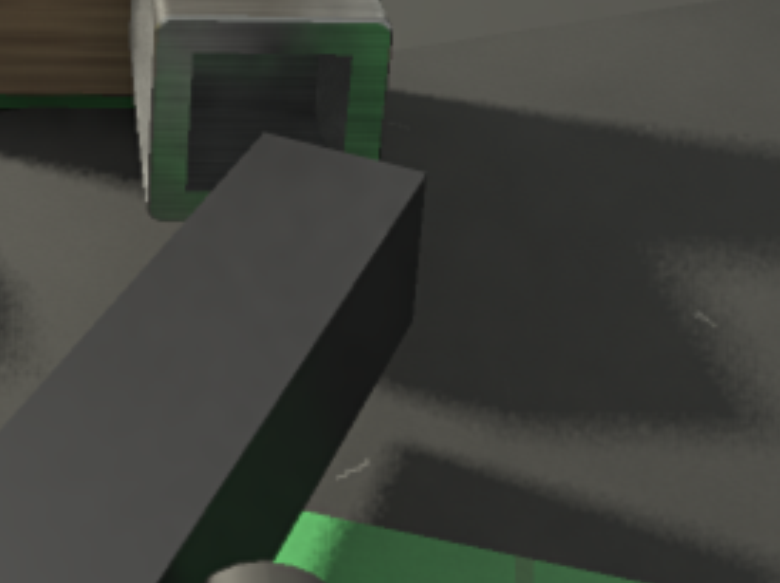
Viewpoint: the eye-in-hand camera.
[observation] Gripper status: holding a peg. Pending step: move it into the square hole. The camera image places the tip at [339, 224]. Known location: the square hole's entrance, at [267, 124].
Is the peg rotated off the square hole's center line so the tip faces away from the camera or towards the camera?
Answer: Away
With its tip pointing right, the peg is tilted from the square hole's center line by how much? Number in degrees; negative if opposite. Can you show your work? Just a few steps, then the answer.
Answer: Tip at [339, 224]
50 mm back along its center line: [135, 508]
If it were straight, that would be at [445, 578]
The difference has a component of 283.5 px left
At about 12.55 px/mm, that's 283.5 / 12.55 = 22.6 mm
Its rear end leans asin(22.6 / 50) = 27° that way, so its tip points right
Answer: 27
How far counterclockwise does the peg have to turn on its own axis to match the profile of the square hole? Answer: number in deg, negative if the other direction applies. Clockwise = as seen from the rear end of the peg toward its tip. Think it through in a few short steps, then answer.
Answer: Across its tip, its midline runs from [265, 204] to [416, 244]
Matched to the square hole, that would run from [265, 202] to [416, 246]
So it's rolled about 1° counterclockwise
Answer: -1
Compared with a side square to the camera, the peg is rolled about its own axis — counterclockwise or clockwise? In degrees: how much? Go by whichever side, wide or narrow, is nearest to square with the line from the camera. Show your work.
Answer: Across its tip, its midline runs from [265, 204] to [416, 244]
Square to the camera, that would run from [274, 176] to [405, 273]
So it's rolled about 26° counterclockwise
Answer: Counterclockwise, 26°
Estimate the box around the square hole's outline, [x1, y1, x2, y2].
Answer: [185, 52, 352, 193]
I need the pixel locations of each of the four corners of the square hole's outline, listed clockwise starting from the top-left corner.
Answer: [192, 52], [352, 54], [340, 193], [185, 191]
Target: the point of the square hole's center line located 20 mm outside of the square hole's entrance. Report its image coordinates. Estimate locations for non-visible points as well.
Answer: [291, 219]
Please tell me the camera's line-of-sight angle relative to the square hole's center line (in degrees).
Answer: 30°
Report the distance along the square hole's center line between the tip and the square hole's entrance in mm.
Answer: 17.8 mm
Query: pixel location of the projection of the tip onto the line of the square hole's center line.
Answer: [288, 207]
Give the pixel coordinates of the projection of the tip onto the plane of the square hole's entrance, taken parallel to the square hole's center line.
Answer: [314, 139]
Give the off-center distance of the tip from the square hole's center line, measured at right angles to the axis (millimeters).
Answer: 5.9 mm
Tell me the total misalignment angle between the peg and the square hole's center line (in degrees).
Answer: 29°
